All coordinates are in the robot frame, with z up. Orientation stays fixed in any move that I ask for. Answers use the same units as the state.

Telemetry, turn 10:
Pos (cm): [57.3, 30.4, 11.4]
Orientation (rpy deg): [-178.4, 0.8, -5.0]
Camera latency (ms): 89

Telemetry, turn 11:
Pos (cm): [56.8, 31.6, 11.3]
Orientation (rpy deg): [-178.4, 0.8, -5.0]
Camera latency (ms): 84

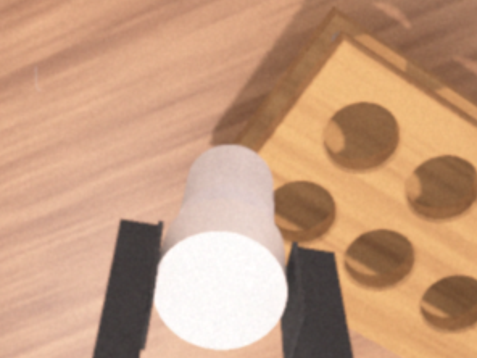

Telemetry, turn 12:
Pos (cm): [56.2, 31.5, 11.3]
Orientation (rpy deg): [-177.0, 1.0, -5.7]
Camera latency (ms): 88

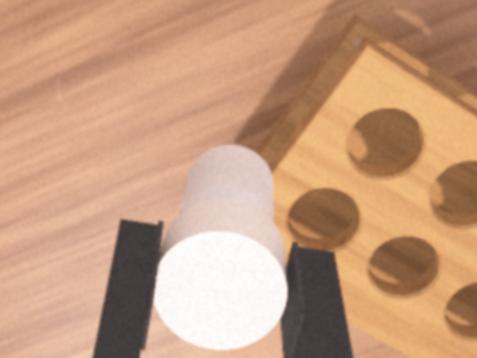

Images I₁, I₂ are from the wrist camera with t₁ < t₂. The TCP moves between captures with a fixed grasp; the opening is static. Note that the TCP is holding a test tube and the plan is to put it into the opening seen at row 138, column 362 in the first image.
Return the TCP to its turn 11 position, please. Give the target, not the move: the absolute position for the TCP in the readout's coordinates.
[56.8, 31.6, 11.3]
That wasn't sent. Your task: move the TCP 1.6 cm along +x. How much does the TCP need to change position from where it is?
[1.6, 0.0, 0.0]
